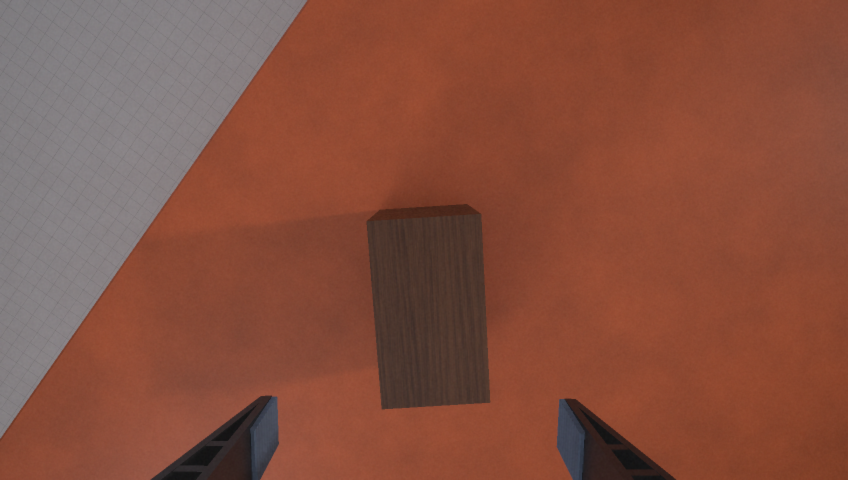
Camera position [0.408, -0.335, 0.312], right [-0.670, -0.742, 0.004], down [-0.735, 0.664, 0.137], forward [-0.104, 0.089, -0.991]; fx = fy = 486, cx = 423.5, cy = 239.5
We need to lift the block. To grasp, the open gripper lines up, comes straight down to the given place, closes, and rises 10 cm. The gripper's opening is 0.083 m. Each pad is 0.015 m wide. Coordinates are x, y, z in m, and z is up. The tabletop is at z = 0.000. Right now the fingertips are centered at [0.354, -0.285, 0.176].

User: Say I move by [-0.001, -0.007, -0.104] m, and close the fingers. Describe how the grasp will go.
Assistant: It's held firmly, and lifts cleanly.
